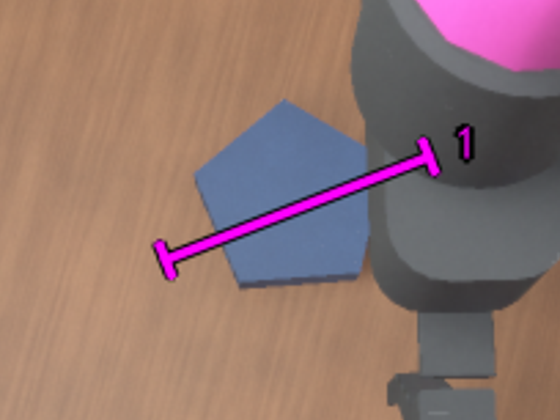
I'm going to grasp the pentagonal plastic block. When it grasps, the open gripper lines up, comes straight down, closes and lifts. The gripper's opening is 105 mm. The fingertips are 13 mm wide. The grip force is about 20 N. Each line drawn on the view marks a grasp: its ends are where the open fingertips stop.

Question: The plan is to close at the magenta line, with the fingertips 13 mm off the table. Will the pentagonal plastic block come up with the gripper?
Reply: Yes
